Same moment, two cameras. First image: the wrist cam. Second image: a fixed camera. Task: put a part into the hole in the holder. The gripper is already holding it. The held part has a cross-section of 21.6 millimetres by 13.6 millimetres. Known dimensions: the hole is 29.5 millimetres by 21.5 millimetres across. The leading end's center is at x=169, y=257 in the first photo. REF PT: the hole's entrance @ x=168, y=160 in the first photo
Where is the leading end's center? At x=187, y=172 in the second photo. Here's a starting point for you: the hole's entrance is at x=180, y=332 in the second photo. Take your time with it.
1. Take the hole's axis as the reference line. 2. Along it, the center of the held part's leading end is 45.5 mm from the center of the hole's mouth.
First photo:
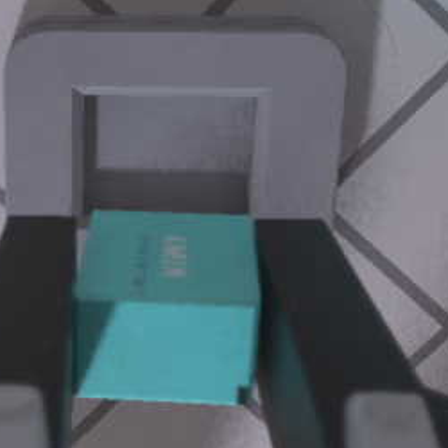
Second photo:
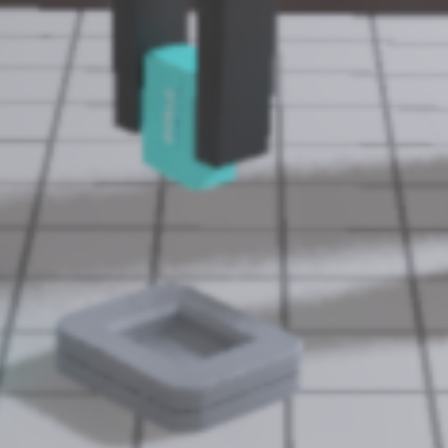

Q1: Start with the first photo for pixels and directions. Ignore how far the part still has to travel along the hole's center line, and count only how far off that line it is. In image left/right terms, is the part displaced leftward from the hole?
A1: Yes
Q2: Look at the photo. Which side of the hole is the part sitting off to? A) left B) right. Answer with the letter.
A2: A
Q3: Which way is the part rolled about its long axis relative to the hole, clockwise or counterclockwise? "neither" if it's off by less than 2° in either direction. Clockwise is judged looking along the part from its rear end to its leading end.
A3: neither
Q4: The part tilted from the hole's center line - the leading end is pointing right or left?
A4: right
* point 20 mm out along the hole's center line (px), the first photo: x=174, y=196
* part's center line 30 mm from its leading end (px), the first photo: x=163, y=348
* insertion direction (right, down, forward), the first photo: [0.05, -0.42, 0.91]
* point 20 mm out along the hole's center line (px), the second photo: x=181, y=262
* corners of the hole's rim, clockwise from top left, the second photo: x=113, y=326, x=176, y=304, x=248, y=339, x=184, y=362
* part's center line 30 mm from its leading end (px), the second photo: x=194, y=64
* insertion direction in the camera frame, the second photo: [-0.06, 0.95, 0.31]
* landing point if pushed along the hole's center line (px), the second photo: x=186, y=334
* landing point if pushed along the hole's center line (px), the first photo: x=157, y=163
